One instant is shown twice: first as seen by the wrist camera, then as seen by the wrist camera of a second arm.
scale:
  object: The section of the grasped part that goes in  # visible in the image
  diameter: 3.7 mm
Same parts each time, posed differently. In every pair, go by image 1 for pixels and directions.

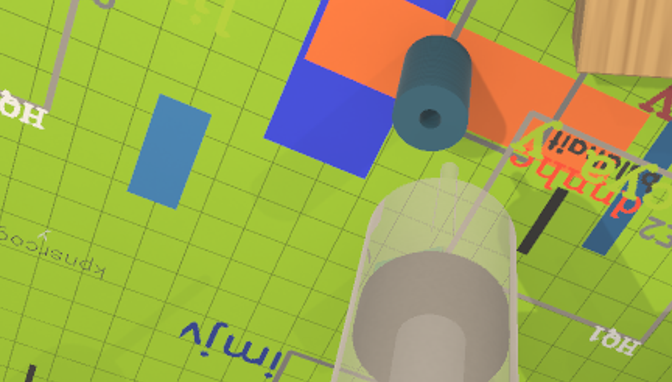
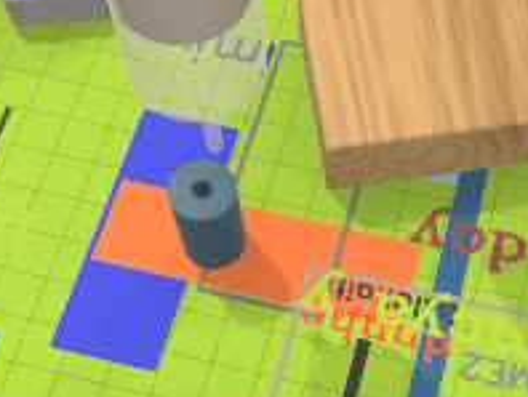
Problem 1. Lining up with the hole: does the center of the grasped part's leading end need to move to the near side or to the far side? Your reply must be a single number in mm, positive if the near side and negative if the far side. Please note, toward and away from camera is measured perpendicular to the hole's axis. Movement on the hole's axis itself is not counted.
0
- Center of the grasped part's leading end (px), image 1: [449, 169]
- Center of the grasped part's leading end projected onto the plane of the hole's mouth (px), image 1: [454, 124]
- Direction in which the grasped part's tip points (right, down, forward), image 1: [0.00, -0.50, 0.86]
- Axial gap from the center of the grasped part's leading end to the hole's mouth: 16 mm

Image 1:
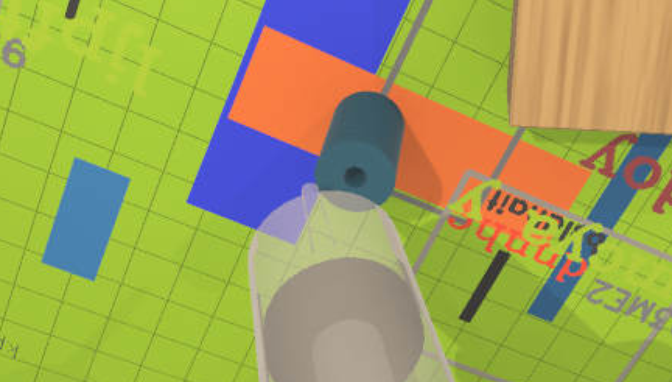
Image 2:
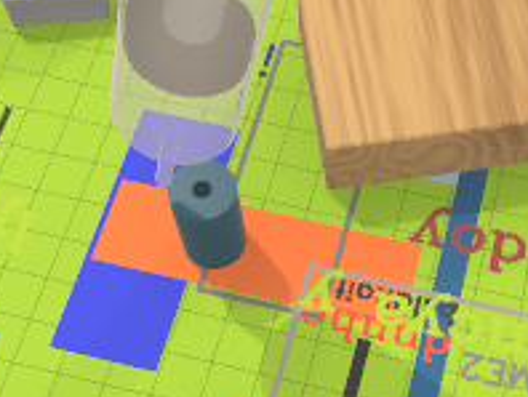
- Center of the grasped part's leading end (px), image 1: [309, 190]
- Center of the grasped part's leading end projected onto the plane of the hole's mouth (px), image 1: [314, 176]
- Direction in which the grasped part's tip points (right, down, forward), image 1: [-0.30, -0.44, 0.85]
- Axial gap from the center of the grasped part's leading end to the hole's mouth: 5 mm
